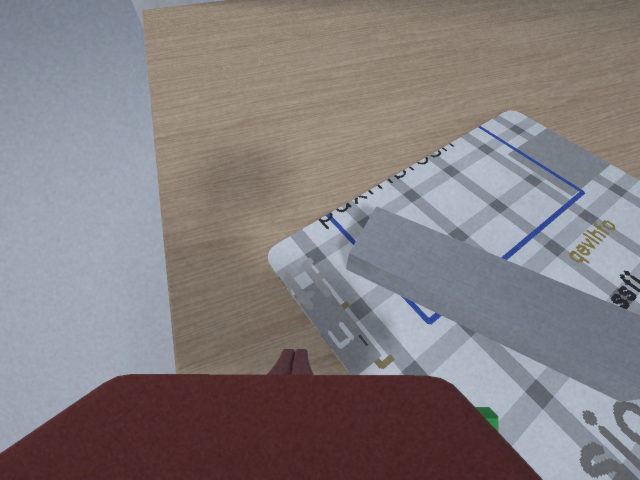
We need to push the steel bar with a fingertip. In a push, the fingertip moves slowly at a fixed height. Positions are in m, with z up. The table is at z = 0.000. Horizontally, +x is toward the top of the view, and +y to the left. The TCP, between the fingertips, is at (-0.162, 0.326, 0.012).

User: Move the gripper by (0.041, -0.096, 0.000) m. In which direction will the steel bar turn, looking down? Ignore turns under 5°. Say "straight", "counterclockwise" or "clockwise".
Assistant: clockwise

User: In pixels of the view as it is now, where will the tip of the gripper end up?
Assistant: (466, 283)

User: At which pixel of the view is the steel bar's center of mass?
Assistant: (483, 292)

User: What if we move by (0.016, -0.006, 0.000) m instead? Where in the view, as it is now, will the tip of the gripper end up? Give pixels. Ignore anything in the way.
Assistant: (308, 326)

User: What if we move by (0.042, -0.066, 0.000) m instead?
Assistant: (414, 282)
